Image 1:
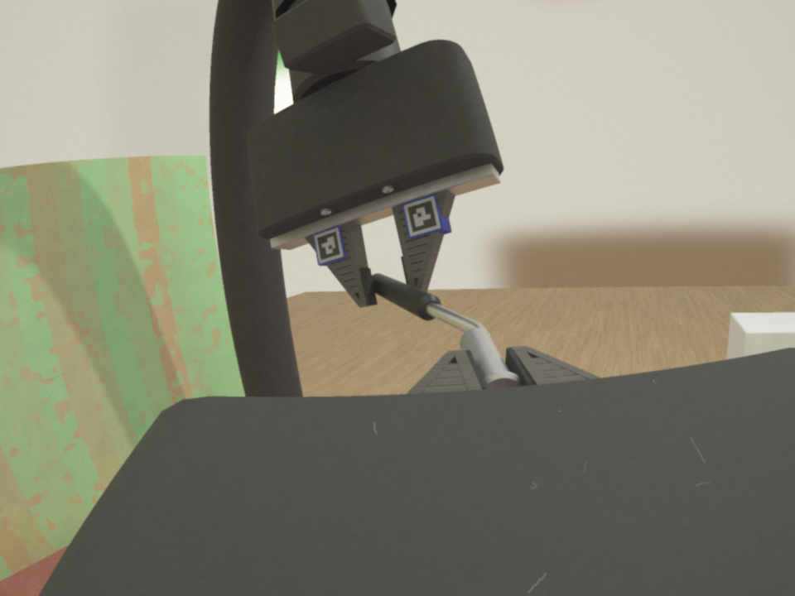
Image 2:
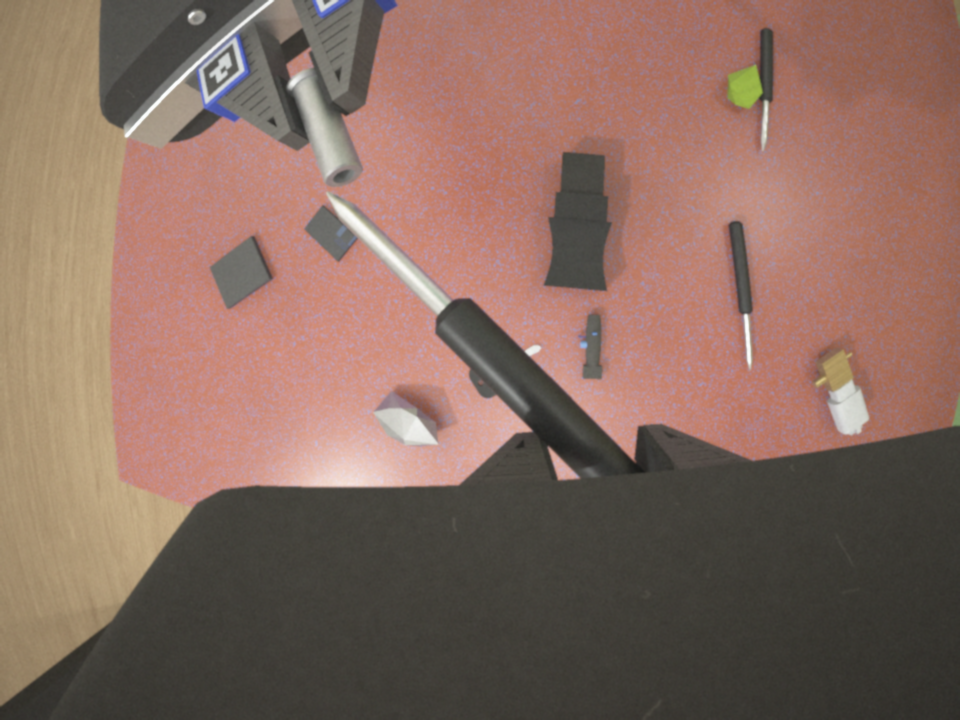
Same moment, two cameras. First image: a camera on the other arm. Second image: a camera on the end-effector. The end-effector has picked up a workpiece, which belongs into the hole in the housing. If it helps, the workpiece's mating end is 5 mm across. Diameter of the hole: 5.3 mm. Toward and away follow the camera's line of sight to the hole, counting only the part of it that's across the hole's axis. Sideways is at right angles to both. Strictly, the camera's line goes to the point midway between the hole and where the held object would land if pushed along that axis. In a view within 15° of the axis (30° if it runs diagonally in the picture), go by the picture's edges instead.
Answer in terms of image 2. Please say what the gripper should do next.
Swing the workpiece's rear end 21° left and 3° away from the camera, pivoting on its leading end. Move the workpiece 0.49 cm right and 0.14 cm toward the camera. Then guide it straight in.
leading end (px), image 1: (489, 336)
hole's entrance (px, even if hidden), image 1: (474, 341)
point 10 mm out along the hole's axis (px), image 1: (468, 328)
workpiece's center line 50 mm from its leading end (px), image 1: (420, 303)
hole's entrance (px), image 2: (344, 176)
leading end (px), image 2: (327, 192)
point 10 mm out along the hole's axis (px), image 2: (357, 211)
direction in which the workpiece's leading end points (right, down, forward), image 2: [-0.71, -0.70, 0.07]
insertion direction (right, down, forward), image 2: [-0.40, -0.91, 0.08]
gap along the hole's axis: 0.16 cm
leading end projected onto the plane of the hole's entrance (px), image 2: (325, 186)
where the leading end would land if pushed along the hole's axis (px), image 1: (491, 338)
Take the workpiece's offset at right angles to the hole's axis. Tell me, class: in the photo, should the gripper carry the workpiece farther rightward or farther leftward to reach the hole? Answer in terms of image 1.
It should carry it farther leftward.
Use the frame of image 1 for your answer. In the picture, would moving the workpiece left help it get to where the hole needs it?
Yes
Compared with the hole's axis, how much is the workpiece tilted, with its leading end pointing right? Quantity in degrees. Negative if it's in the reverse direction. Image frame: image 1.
+21
